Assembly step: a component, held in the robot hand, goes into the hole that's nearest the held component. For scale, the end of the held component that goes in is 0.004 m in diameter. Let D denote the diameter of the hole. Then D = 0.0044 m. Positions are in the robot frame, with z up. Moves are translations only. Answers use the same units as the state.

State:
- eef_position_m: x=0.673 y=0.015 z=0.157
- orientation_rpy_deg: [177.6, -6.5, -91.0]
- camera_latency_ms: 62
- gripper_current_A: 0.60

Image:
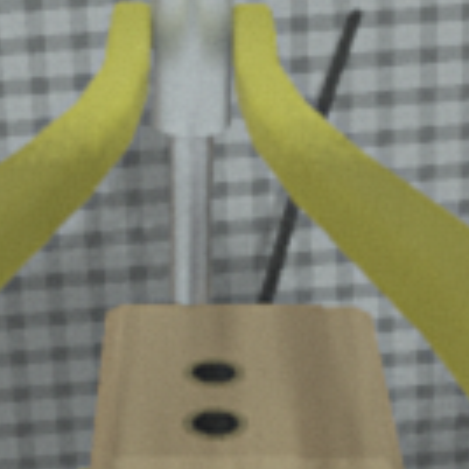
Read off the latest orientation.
[177.6, -6.5, -91.0]
